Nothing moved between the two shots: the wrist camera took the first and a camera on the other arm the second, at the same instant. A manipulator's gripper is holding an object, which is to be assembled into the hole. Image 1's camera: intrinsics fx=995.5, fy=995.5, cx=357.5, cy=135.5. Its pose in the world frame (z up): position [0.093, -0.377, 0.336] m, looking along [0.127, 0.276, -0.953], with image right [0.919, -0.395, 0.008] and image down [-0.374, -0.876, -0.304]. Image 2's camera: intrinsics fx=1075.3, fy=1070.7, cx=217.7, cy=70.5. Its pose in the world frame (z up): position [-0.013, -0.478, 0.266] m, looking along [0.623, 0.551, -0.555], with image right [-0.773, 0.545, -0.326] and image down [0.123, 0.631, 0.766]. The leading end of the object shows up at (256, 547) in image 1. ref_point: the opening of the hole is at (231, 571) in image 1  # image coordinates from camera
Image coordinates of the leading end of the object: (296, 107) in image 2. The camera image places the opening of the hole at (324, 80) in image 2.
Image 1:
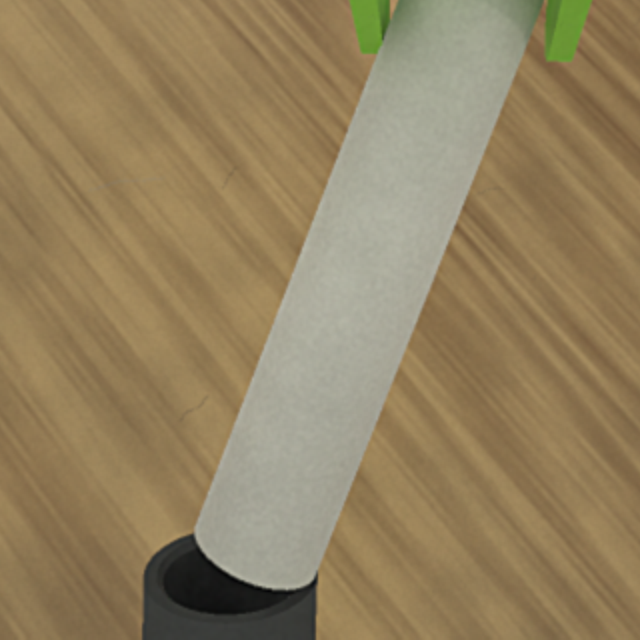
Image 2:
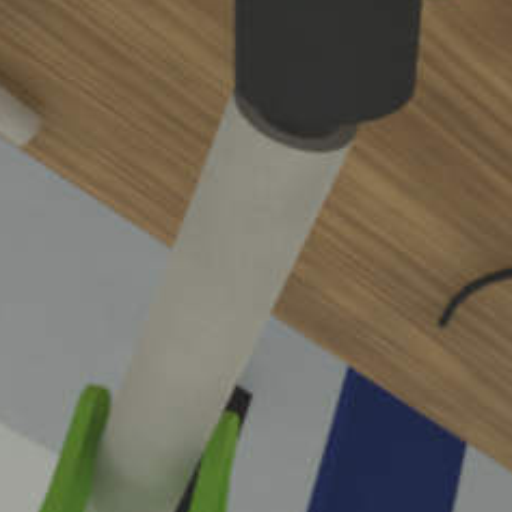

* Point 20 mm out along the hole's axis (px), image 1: (234, 440)
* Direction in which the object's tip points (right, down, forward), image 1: [-0.36, 0.93, 0.08]
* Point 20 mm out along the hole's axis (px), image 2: (320, 197)
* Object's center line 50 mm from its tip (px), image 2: (201, 328)
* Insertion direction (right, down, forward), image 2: [-0.01, -0.89, -0.47]
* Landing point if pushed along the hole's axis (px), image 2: (296, 80)
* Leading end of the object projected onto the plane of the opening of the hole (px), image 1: (255, 577)
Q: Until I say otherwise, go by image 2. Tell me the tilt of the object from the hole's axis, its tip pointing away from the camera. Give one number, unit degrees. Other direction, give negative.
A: -7.2
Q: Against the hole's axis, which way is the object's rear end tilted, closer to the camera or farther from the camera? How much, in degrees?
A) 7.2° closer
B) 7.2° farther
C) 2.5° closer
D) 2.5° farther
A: B
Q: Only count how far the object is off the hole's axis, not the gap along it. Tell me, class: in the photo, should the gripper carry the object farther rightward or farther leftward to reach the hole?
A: It should carry it farther rightward.
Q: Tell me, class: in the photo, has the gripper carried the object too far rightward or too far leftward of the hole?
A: It has carried it too far leftward.
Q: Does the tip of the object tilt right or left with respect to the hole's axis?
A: Right
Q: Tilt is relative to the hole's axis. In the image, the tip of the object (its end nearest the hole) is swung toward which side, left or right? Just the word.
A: right
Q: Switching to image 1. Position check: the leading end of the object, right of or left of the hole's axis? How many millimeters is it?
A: Right, 4 mm
